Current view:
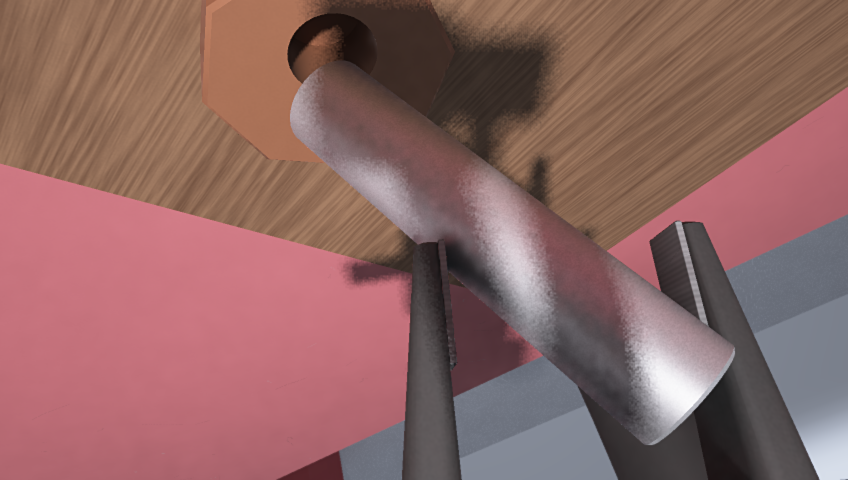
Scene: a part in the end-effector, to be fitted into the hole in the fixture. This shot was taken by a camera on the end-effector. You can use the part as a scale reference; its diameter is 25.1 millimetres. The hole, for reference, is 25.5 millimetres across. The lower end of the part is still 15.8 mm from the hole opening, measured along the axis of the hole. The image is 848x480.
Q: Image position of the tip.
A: (329, 104)
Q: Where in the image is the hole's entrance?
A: (333, 55)
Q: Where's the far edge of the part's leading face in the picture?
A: (336, 136)
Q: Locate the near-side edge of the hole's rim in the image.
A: (323, 14)
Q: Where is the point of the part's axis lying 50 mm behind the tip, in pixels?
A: (462, 212)
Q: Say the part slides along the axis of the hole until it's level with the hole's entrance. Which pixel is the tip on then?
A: (320, 69)
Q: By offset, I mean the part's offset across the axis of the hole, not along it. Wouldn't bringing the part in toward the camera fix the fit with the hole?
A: Yes
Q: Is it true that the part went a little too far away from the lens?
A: Yes
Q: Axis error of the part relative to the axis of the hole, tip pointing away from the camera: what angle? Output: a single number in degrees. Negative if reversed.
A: -5
